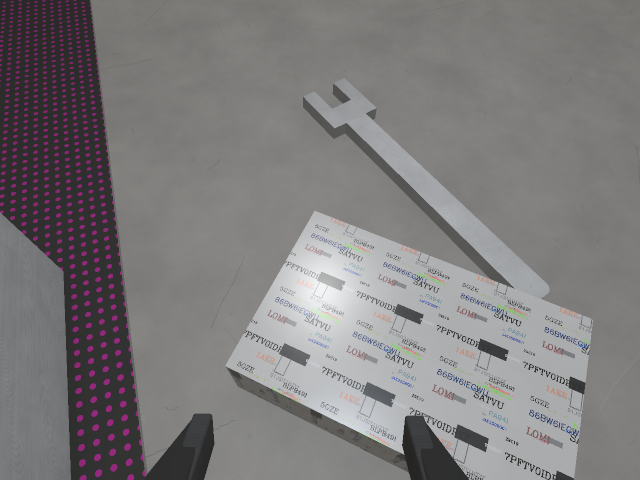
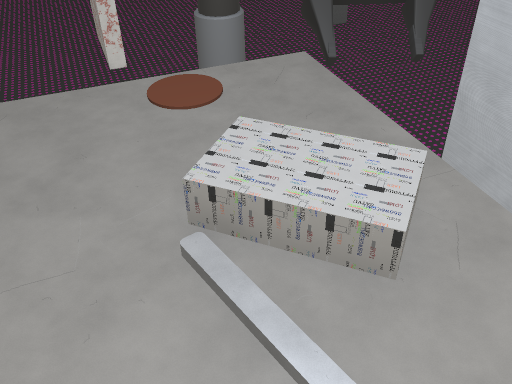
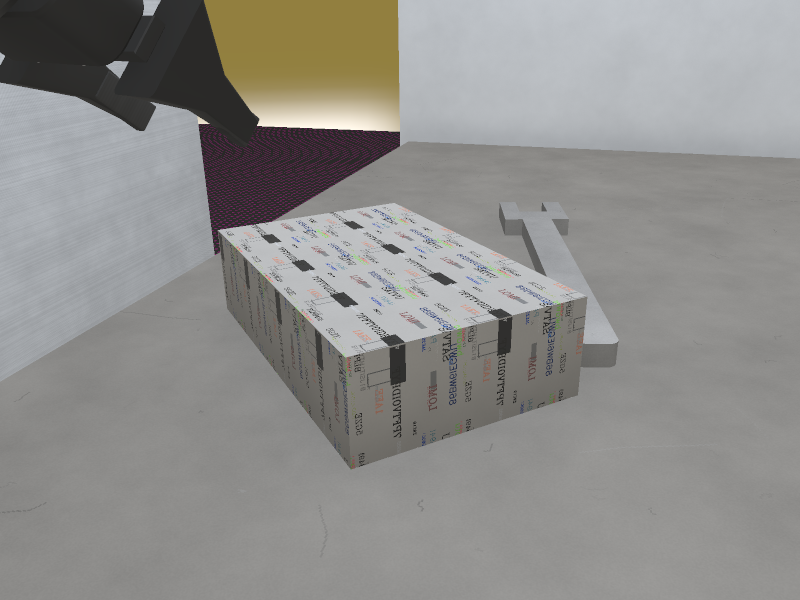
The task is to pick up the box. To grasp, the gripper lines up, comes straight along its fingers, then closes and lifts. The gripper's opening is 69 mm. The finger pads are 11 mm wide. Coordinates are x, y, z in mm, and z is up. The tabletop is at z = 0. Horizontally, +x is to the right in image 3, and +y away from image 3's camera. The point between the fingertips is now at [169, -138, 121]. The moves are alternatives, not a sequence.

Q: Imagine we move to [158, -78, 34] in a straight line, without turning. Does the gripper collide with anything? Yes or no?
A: Yes

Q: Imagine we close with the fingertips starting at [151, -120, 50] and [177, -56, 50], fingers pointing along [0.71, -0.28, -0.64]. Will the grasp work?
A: No

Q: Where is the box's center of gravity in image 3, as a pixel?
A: [378, 303]

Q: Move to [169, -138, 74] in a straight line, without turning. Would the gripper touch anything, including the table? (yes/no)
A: no

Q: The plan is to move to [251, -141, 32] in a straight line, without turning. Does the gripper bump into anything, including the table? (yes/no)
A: yes

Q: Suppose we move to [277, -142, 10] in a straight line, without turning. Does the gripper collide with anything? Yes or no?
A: Yes
